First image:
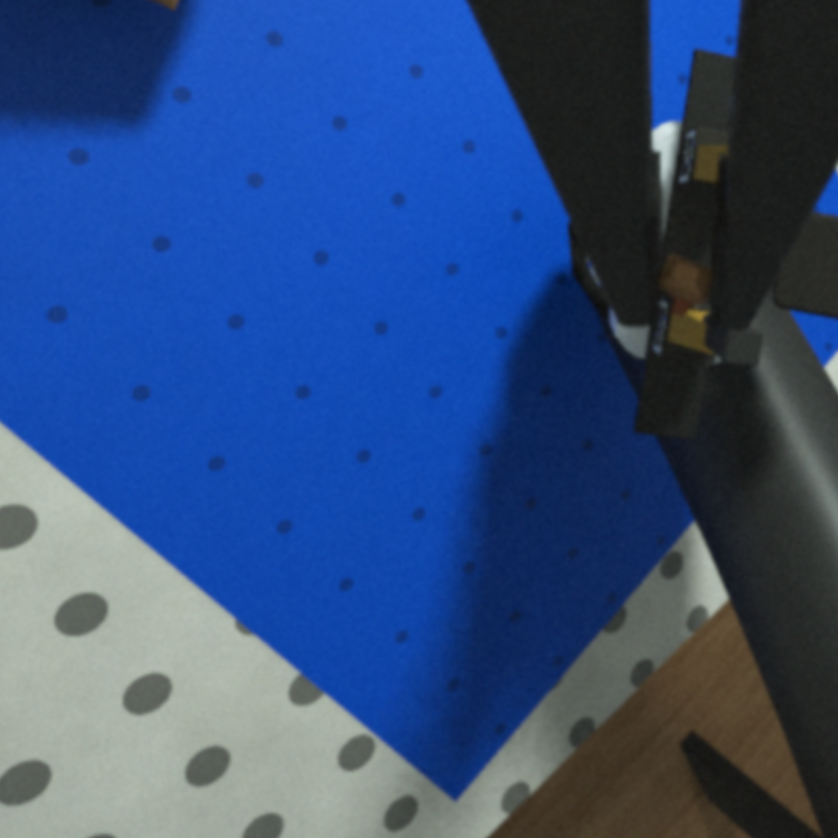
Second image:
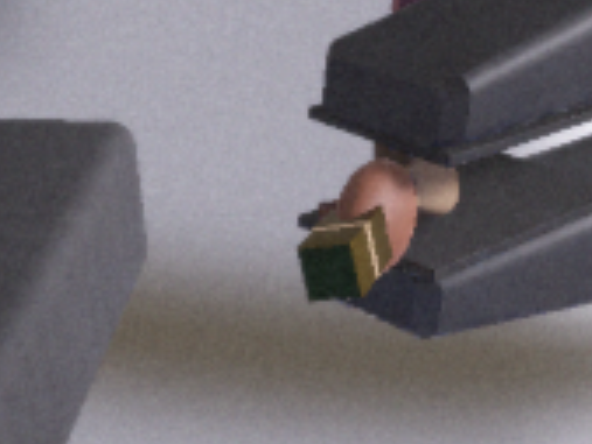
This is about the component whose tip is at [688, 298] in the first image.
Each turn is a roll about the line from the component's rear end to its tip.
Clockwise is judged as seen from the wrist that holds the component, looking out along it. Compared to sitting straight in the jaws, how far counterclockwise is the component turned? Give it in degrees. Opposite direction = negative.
-18.8
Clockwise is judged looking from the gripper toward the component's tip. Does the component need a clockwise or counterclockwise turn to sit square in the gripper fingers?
Counterclockwise
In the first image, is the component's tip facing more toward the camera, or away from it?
Away
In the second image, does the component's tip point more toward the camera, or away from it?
Toward
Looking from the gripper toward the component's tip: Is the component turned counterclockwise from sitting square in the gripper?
No
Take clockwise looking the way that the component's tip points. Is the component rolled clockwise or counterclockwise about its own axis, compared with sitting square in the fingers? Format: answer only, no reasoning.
Clockwise
